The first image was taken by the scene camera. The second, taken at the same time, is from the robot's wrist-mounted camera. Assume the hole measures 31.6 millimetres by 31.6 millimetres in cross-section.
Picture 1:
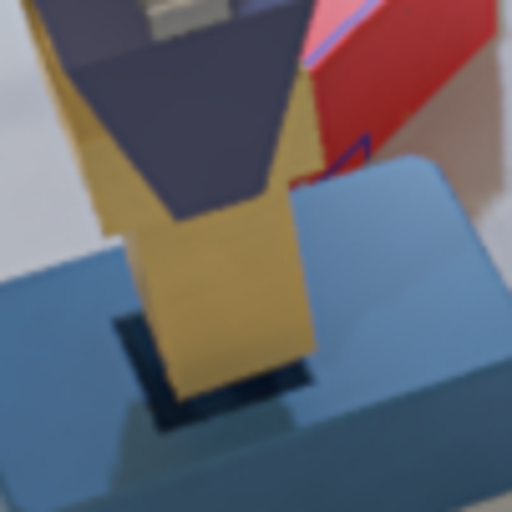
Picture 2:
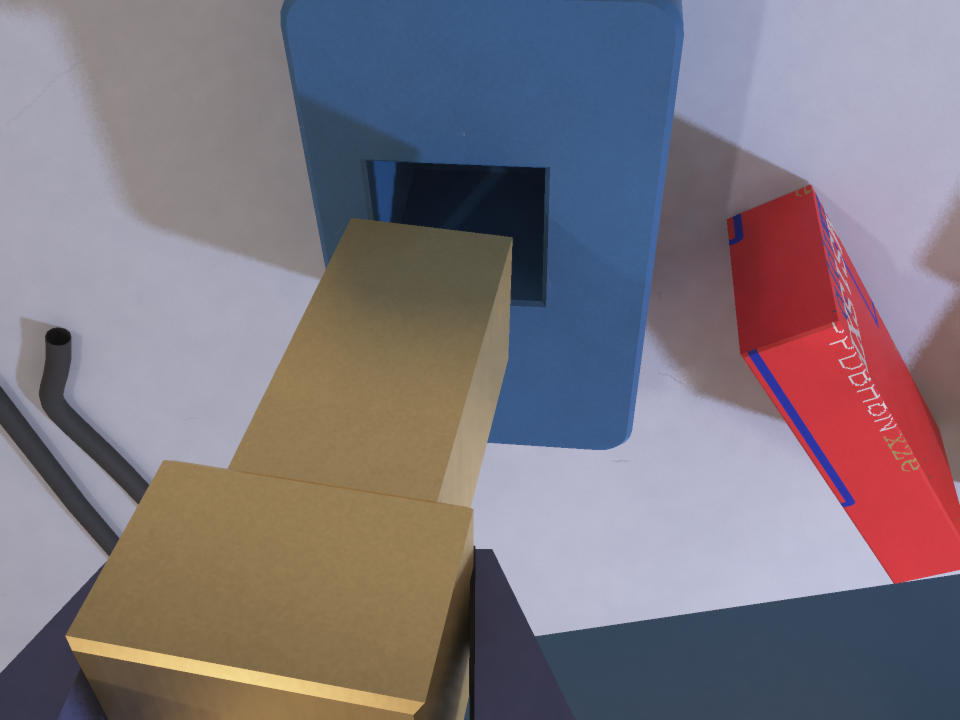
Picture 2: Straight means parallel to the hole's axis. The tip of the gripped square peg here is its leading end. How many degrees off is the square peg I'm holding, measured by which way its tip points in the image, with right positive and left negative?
5.4°
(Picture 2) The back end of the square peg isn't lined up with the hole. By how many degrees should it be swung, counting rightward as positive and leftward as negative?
+5.4°
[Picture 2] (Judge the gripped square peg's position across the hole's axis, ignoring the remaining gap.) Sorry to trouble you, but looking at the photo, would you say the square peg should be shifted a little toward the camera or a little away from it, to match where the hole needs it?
toward
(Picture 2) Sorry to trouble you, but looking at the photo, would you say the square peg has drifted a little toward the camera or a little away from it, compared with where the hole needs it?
away
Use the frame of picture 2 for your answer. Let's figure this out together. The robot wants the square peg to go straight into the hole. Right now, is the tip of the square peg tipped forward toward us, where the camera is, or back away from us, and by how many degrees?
Back away from us, 2.3 degrees.
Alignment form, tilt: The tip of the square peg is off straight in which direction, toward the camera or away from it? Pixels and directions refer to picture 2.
The tip is off straight by 2.3° away from the camera.
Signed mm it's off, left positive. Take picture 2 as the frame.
2.6 mm
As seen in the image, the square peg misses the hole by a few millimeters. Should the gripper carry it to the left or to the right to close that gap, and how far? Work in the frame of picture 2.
To the right, 2.6 mm
